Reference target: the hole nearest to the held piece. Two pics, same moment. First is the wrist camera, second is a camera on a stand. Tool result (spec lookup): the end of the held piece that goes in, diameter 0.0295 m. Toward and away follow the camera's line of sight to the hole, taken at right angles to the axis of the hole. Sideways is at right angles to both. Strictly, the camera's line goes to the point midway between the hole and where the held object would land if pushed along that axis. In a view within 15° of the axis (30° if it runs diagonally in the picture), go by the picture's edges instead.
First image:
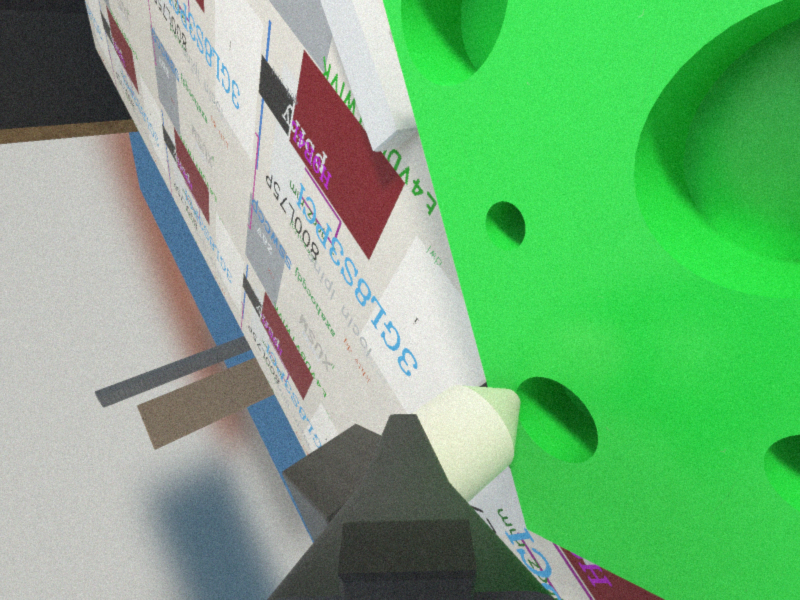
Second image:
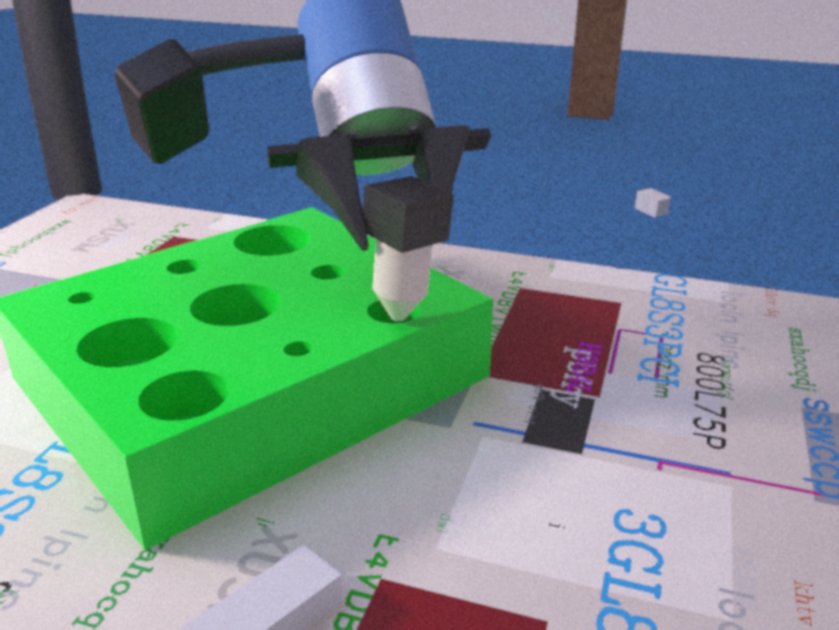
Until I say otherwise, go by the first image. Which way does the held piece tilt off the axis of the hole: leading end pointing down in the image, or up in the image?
up
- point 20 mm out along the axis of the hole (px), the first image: (513, 451)
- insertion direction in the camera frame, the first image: [0.78, -0.32, 0.54]
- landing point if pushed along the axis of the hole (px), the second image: (398, 322)
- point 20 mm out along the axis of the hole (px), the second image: (392, 278)
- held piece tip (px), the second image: (398, 318)
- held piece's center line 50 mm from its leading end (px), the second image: (405, 232)
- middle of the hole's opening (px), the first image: (553, 419)

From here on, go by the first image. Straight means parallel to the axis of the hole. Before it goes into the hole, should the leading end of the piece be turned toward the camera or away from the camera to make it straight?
away
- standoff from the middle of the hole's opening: 2.9 mm

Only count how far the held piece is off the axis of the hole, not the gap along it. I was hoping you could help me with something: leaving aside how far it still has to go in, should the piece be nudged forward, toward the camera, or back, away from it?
forward

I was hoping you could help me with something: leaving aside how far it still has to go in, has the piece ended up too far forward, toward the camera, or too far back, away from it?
back
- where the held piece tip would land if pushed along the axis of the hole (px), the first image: (517, 394)
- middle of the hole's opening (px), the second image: (393, 310)
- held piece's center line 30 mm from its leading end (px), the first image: (448, 448)
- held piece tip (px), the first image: (511, 398)
